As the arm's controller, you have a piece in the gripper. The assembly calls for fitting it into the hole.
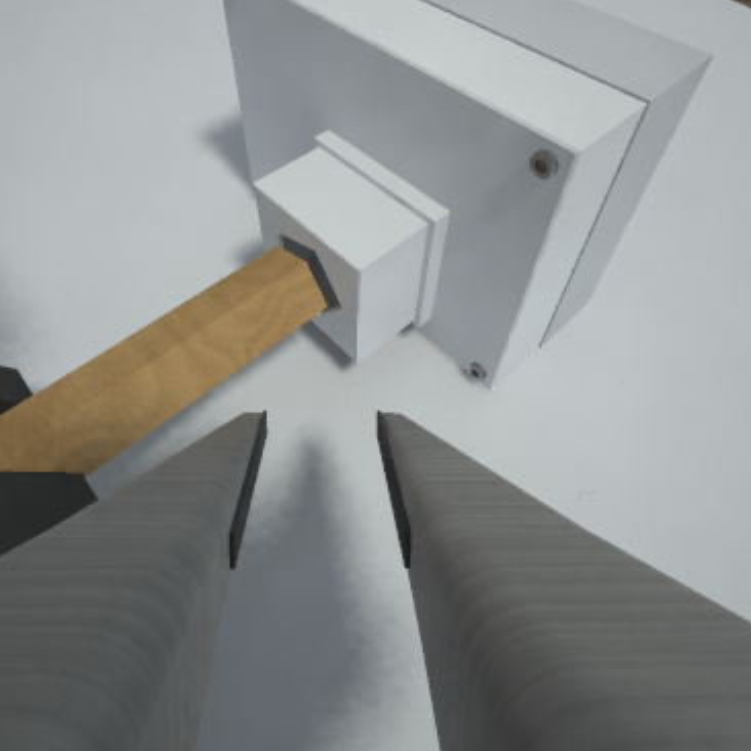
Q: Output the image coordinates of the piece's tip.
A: (299, 281)
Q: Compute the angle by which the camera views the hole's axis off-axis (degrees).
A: 67.5
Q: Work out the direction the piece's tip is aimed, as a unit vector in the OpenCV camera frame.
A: [0.74, -0.51, 0.43]
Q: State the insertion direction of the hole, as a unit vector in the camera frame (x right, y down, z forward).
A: [0.74, -0.51, 0.43]
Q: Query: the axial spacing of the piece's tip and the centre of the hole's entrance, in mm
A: 2.4
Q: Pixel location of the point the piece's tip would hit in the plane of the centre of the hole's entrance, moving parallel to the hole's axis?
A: (306, 276)
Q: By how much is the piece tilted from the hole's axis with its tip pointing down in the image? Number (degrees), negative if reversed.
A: 0.0
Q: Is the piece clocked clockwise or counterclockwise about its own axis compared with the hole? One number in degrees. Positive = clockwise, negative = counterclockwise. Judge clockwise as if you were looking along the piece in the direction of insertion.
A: 0.0
